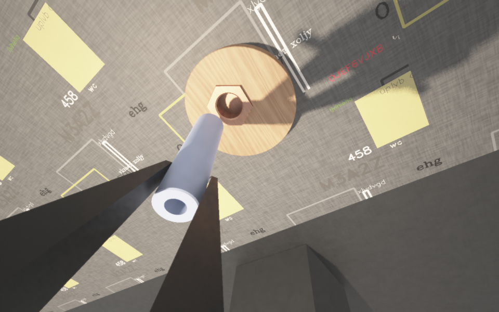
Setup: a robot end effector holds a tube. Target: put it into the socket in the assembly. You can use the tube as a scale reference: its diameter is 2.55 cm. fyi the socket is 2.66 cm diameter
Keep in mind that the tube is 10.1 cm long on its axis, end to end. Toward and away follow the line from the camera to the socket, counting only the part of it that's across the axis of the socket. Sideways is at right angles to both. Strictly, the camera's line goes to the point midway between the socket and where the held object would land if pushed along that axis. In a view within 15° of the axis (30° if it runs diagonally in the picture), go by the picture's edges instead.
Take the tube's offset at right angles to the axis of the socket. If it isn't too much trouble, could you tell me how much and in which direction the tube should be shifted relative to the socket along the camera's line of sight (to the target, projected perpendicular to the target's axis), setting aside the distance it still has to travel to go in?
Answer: 14 mm toward the camera
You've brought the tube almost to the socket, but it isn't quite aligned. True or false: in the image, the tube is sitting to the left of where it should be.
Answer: True
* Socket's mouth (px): [229, 106]
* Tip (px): [209, 126]
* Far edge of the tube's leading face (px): [204, 136]
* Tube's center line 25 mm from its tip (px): [204, 139]
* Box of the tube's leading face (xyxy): [196, 113, 223, 138]
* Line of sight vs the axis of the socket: 22°
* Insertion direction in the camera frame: [0.10, -0.53, 0.84]
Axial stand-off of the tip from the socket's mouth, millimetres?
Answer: Can't tell exactly from this far: about 25 to 49 mm. A closer look would help.
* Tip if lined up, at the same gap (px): [223, 118]
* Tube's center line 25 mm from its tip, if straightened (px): [202, 138]
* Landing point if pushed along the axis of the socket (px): [217, 114]
